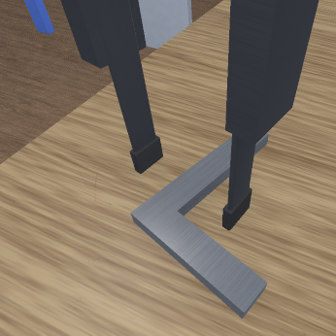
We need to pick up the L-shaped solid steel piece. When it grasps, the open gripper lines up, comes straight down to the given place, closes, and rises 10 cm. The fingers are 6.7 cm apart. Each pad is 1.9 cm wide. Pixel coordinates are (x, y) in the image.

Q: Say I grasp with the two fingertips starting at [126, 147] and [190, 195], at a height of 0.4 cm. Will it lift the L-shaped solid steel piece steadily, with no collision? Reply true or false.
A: false
